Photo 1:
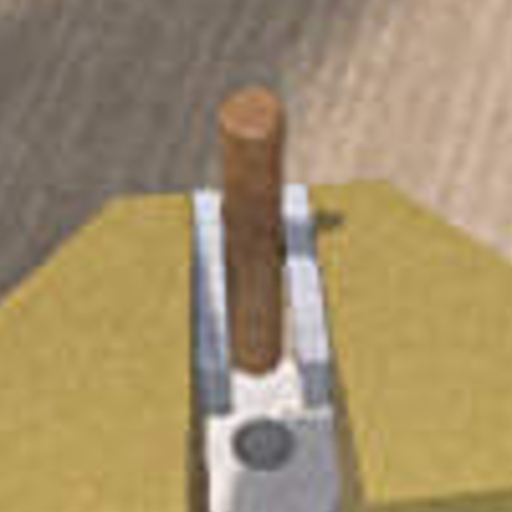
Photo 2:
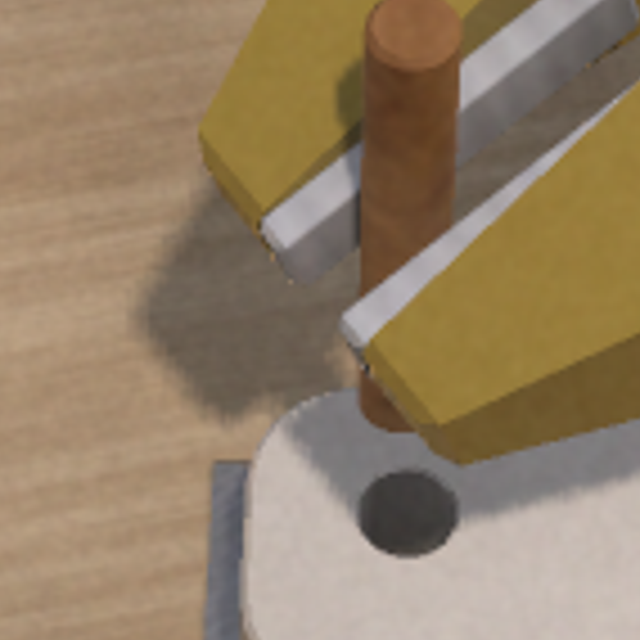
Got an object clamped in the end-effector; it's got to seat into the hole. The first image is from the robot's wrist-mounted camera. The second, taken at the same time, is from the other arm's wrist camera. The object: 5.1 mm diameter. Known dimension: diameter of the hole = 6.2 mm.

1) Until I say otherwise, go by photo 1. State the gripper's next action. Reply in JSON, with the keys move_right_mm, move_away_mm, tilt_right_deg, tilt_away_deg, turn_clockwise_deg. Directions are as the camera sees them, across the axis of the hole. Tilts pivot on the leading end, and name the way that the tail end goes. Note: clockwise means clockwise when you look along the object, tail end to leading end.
{"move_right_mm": 0.0, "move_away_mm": -1.4, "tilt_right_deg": -2, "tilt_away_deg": -1, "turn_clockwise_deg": 0}
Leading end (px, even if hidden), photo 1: (256, 357)
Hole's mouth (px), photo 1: (263, 442)
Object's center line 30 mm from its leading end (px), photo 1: (253, 148)
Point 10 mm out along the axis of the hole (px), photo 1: (259, 391)
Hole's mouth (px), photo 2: (406, 512)
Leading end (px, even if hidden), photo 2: (400, 401)
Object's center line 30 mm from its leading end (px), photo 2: (411, 80)
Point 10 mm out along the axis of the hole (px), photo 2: (415, 424)
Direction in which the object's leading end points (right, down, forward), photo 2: [0.04, 0.40, 0.91]
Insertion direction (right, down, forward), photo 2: [0.00, 0.39, 0.92]
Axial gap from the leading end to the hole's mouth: 13.9 mm
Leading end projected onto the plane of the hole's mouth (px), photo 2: (389, 523)
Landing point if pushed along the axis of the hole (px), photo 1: (262, 431)
